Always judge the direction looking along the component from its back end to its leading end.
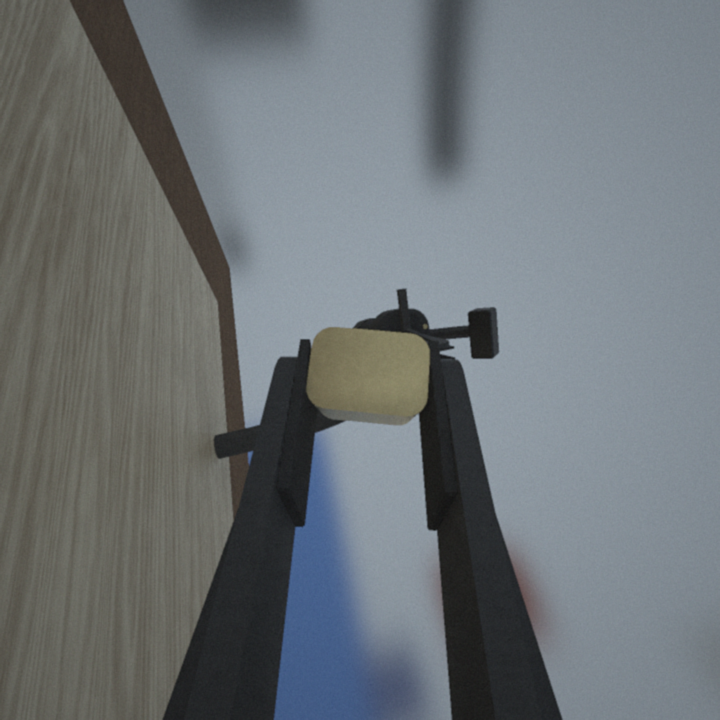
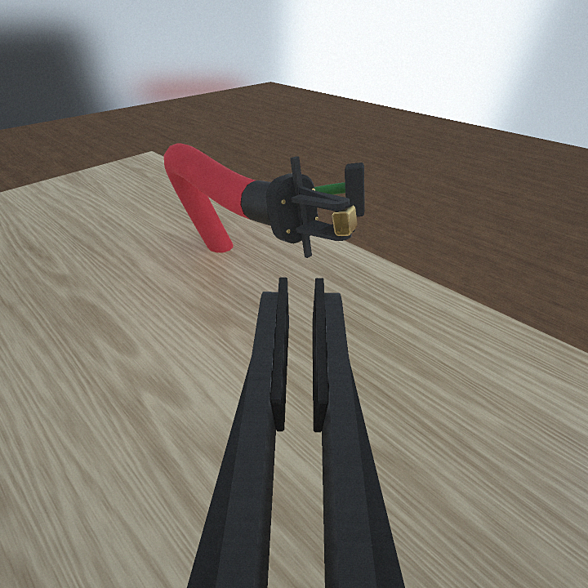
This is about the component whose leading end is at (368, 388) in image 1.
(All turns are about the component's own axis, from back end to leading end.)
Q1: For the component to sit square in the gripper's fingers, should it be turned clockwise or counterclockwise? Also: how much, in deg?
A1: 4° counterclockwise

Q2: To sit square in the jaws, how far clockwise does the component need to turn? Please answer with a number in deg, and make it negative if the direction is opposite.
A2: -4

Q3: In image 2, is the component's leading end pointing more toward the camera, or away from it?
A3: toward
